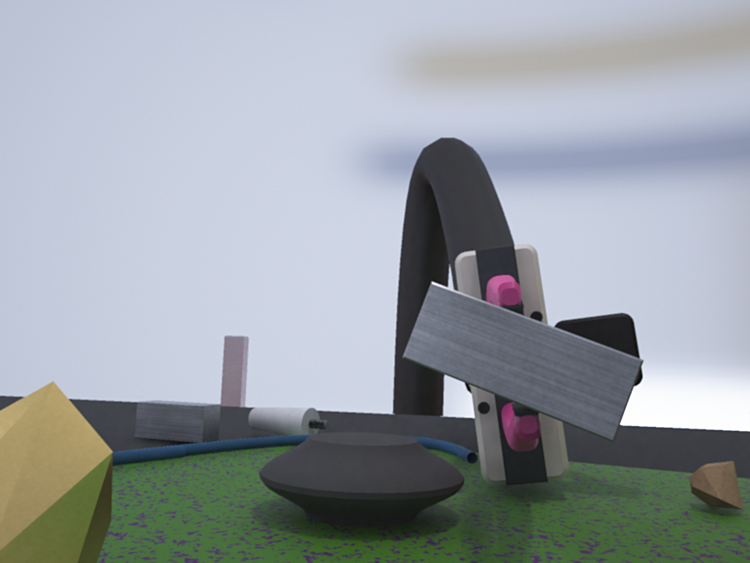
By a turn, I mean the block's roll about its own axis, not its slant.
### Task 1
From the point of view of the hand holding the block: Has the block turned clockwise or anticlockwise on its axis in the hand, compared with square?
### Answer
anticlockwise
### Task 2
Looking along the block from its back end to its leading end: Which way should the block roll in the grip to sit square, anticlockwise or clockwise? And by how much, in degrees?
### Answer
clockwise, 28°
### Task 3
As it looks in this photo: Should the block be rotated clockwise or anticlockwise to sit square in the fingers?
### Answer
anticlockwise
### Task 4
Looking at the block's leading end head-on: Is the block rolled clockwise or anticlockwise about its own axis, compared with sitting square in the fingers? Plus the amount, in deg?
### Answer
clockwise, 28°
